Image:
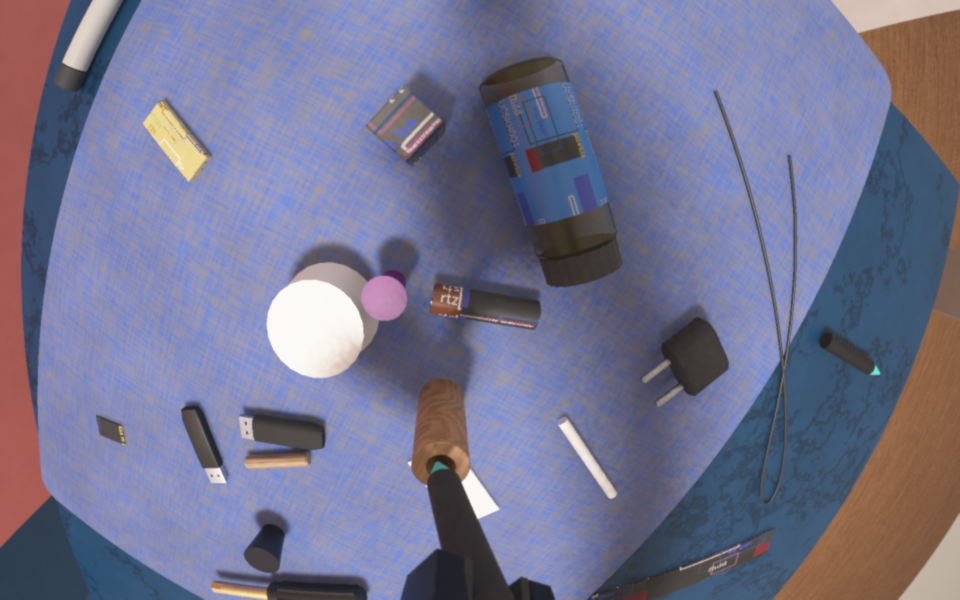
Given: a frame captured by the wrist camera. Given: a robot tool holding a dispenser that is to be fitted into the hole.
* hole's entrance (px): (440, 466)
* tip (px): (437, 464)
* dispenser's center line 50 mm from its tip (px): (456, 522)
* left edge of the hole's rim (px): (425, 466)
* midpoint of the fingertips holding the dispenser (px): (479, 581)
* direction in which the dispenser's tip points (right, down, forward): [-0.20, 0.02, 0.98]
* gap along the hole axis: 1.4 mm
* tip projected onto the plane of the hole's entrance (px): (437, 462)
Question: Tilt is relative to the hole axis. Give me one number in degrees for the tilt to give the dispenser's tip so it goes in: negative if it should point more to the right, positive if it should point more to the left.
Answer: -6°
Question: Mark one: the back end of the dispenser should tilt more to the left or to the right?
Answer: left
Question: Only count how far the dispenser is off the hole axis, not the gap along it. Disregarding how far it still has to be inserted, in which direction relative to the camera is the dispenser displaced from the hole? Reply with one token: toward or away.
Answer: toward
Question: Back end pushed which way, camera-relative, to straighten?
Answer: Away from the camera.
